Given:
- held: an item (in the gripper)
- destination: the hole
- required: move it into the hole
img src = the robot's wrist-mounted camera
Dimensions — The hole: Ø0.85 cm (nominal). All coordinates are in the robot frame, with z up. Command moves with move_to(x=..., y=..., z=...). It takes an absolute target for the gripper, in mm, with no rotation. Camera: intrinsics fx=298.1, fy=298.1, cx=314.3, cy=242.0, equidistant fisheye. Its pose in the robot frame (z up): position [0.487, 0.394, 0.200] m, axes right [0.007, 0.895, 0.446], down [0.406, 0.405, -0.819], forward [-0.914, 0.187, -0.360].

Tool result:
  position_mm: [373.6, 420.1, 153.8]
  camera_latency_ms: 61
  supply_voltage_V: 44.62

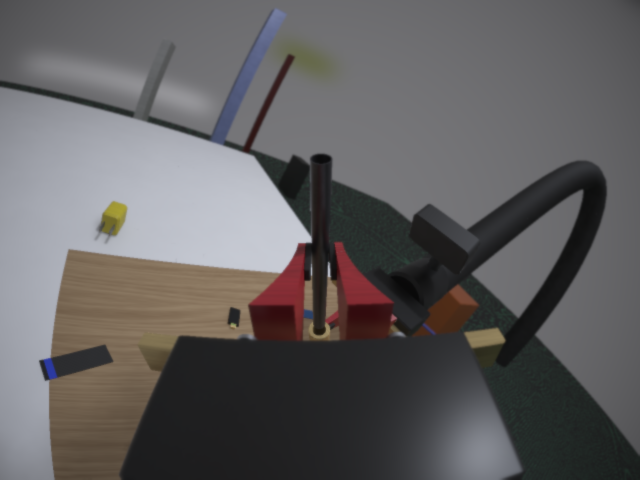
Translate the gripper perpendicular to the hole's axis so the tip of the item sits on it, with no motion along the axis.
move_to(x=371.9, y=419.7, z=154.5)
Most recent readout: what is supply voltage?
44.62 V
